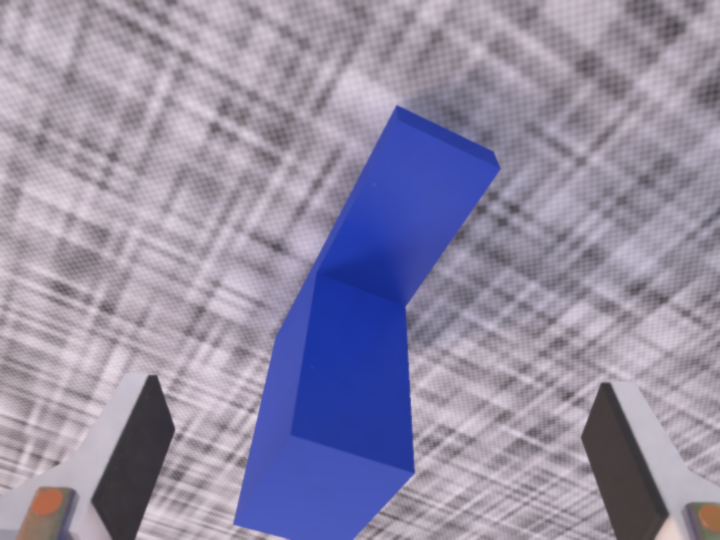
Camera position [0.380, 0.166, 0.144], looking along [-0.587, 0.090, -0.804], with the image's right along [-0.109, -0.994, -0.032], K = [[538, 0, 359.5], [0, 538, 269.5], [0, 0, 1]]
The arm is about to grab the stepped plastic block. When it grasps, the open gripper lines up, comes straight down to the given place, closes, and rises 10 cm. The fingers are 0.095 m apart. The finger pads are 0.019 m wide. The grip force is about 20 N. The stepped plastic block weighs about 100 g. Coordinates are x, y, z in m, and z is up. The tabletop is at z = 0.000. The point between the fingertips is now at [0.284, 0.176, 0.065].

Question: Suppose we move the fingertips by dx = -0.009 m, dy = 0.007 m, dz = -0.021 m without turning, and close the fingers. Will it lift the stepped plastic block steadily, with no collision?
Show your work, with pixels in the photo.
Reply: Open fingertips: [179, 365] and [534, 370]
Their height above the table: 0.044 m
Way in: clear.
The fingers overlap it by 0.027 m from their tips.
Width at the pads: 0.035 m
Once gripped, the pads press on it about 10° from head-on.
Weight: about 100 g
Center of mass: [341, 361], 0.010 m horizontally from the middle of where it's gripped
The pads can hold that.
Answer: Yes.

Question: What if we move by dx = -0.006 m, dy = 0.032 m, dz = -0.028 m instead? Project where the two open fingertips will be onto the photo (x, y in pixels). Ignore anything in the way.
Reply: [96, 343] and [436, 348]

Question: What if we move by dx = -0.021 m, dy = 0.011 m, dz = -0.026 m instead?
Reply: [184, 380] and [512, 385]

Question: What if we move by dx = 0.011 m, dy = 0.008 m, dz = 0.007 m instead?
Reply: [104, 397] and [568, 406]

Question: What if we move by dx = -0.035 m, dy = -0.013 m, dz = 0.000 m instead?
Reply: [256, 486] and [622, 494]

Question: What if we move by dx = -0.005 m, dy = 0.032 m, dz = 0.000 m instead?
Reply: [46, 423] and [445, 431]

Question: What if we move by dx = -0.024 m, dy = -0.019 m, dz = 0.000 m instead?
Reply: [270, 462] and [654, 471]

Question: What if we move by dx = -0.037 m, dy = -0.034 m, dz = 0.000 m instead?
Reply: [336, 489] and [704, 497]
